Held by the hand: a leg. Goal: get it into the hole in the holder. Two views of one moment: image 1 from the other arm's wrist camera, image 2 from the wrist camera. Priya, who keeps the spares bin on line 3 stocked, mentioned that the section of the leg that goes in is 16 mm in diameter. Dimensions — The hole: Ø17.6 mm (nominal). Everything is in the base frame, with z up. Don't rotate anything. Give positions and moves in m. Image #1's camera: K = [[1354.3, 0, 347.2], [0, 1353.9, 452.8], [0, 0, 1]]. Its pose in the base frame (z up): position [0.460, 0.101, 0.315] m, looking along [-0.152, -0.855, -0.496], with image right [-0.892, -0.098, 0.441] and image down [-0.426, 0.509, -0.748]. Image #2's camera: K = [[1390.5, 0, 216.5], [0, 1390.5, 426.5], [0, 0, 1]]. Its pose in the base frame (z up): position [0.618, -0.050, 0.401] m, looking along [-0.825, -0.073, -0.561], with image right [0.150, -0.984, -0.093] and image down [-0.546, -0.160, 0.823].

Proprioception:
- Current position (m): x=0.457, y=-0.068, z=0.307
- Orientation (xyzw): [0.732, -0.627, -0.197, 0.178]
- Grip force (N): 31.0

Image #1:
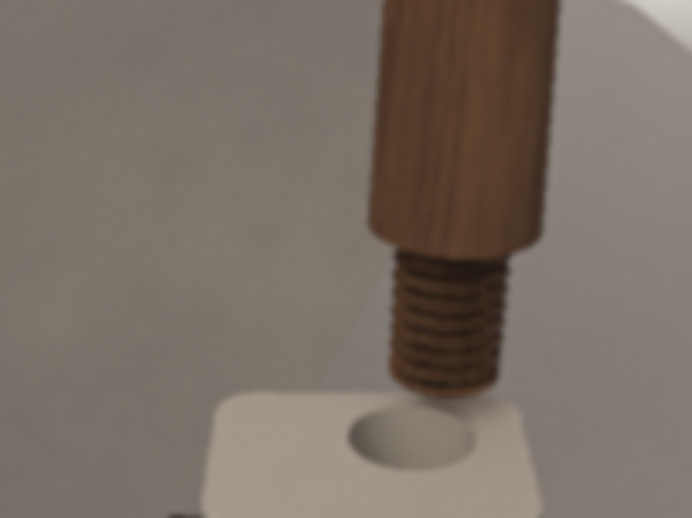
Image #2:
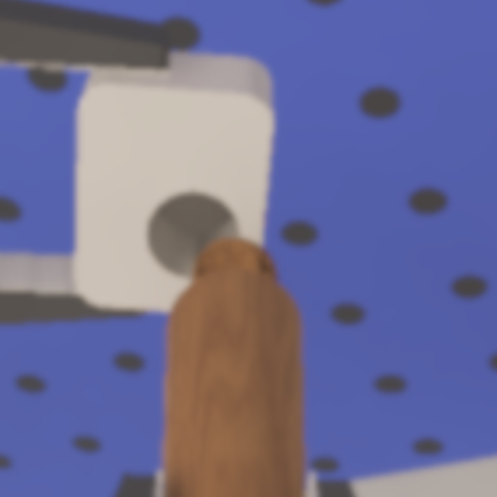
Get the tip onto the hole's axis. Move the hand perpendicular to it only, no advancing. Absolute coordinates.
x=0.460, y=-0.059, z=0.305
